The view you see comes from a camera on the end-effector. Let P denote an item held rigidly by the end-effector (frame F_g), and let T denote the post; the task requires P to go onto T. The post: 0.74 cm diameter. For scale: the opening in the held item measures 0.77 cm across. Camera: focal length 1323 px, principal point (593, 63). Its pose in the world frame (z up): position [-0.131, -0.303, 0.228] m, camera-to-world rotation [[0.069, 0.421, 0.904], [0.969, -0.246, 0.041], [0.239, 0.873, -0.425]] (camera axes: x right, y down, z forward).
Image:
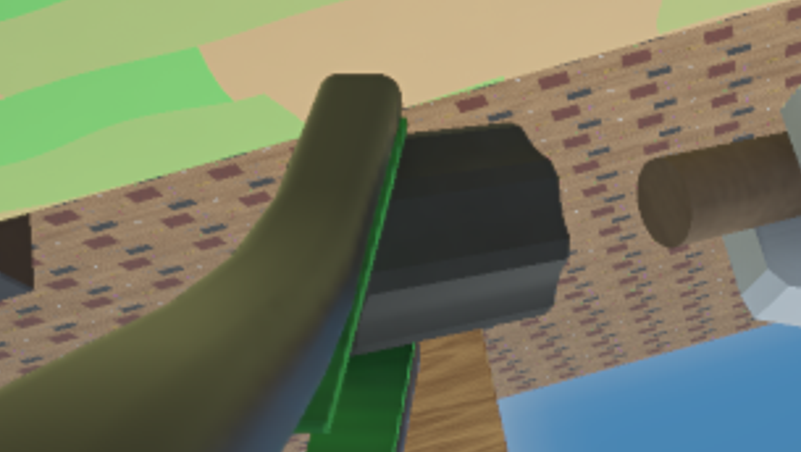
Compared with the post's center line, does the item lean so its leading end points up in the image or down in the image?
down
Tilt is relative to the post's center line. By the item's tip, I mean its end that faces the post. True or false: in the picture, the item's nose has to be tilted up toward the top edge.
True
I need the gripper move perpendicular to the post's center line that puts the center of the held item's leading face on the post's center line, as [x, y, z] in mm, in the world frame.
[-7.7, 5.2, 4.1]
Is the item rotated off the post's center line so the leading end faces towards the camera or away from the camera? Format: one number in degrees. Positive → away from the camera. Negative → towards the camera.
3
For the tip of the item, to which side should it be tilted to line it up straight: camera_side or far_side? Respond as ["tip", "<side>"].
["tip", "camera_side"]
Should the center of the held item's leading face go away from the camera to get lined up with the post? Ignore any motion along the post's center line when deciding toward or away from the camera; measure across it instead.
no
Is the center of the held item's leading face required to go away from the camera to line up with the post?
no
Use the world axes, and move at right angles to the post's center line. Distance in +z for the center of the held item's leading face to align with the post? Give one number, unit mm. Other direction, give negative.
4.1
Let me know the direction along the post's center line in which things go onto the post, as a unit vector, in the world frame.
[0.50, 0.85, -0.14]
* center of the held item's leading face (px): (515, 220)
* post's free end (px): (663, 203)
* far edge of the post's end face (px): (638, 208)
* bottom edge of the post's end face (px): (673, 248)
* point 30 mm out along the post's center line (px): (314, 282)
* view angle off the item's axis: 59°
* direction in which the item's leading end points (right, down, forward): [0.81, -0.07, 0.58]
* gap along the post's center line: 8.2 mm
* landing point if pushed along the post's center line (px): (595, 203)
